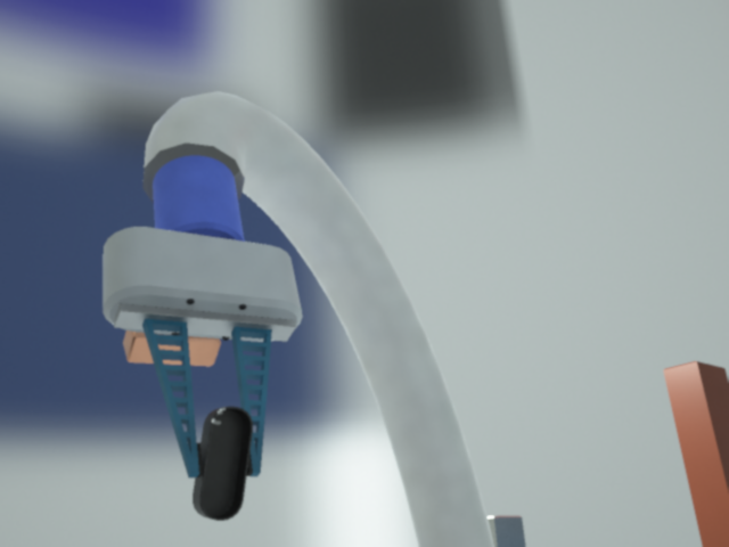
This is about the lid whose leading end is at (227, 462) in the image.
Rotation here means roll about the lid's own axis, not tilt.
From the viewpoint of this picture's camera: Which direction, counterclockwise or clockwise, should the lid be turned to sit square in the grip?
counterclockwise
